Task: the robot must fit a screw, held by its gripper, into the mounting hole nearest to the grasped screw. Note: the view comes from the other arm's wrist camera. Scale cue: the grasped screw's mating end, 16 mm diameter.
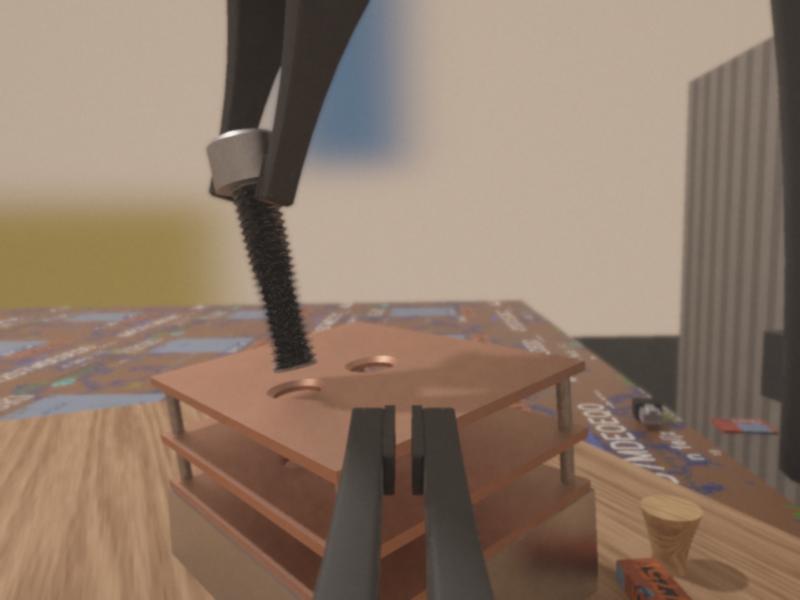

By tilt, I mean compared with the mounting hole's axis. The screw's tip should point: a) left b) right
a
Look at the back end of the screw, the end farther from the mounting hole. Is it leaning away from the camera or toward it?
Away
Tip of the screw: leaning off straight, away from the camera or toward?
Toward
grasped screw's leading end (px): [296, 367]
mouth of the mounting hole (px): [296, 388]
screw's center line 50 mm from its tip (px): [262, 223]
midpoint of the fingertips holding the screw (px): [247, 201]
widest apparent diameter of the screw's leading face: 43 px
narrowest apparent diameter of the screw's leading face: 4 px
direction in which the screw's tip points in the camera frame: [0.22, 0.97, 0.03]
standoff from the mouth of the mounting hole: 7 mm
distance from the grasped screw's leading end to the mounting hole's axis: 1 mm
